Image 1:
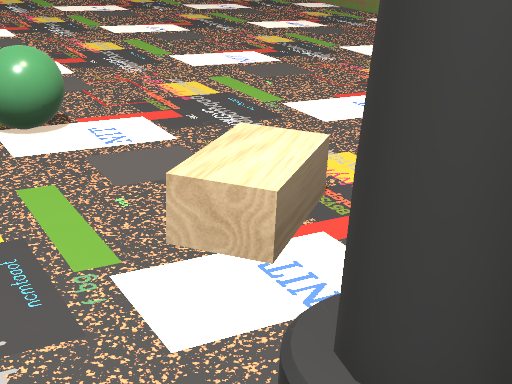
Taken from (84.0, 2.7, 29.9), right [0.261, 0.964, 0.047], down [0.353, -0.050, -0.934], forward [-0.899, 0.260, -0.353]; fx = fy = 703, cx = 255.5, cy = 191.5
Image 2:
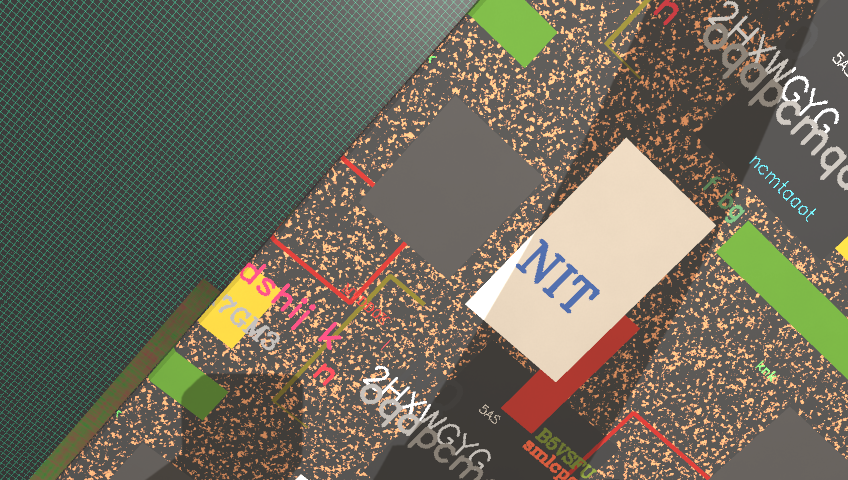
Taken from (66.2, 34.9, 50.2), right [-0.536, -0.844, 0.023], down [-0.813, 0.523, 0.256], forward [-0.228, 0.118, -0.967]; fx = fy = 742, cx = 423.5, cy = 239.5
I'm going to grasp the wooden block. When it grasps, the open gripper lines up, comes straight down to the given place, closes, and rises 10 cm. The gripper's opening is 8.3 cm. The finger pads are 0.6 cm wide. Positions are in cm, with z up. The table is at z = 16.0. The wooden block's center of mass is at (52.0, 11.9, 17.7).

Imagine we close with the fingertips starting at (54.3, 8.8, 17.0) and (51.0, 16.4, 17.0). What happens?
A finger hits the wooden block on the way in.
